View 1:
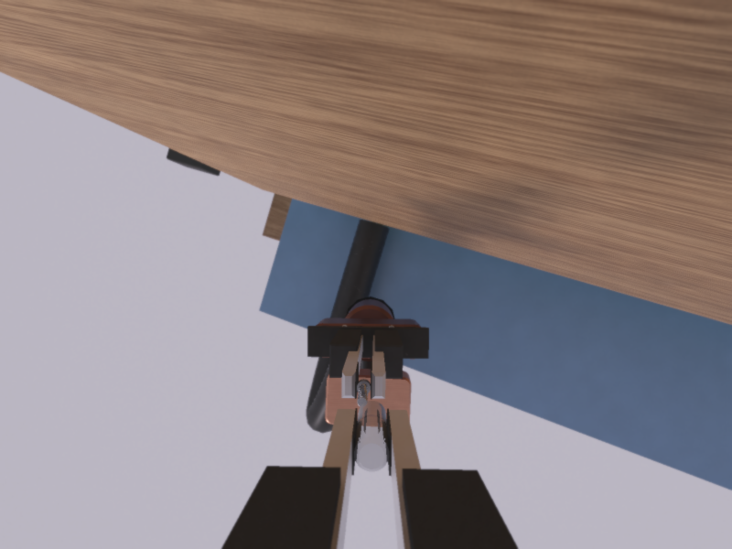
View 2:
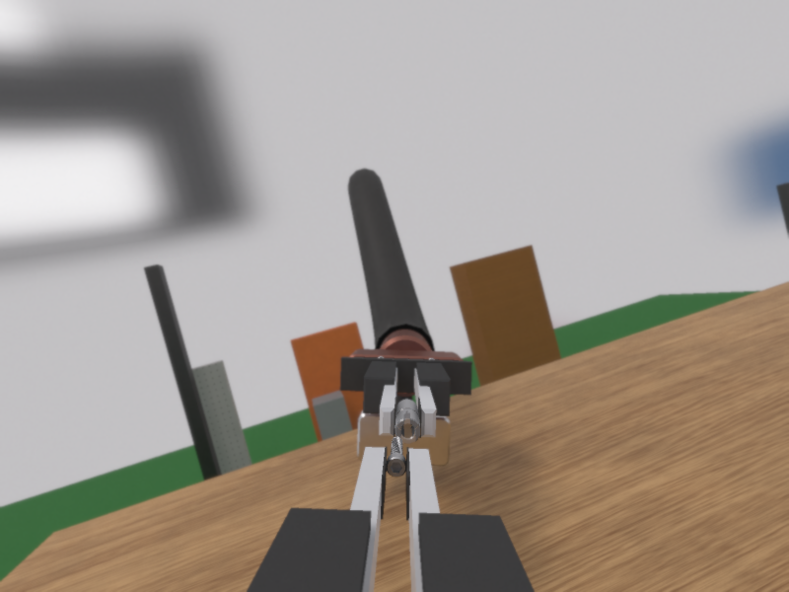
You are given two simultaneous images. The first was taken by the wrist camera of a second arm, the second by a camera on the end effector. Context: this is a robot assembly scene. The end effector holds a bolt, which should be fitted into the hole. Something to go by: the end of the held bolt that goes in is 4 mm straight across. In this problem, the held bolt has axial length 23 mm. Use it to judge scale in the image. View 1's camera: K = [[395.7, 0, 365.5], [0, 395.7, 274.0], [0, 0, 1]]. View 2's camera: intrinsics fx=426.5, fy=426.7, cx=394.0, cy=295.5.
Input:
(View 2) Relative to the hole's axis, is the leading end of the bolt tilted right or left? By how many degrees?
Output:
0.2° left
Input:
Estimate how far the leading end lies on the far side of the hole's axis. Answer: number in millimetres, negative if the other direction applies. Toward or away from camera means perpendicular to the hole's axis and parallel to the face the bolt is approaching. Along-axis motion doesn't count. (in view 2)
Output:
-0.1
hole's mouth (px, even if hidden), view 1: (372, 413)
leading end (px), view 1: (362, 402)
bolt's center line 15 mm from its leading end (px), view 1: (363, 390)
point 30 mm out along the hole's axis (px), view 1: (372, 389)
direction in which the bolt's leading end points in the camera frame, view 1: [-0.02, 0.01, -1.00]
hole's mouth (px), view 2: (407, 431)
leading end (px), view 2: (397, 442)
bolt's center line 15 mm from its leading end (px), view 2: (396, 457)
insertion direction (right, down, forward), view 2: [0.02, 0.01, 1.00]
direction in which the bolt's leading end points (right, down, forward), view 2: [0.02, 0.01, 1.00]
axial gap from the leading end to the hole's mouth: 12.8 mm
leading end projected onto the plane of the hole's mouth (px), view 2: (397, 430)
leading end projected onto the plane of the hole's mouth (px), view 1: (361, 413)
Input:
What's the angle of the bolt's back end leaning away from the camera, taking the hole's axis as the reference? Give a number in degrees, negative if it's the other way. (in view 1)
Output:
-0.1
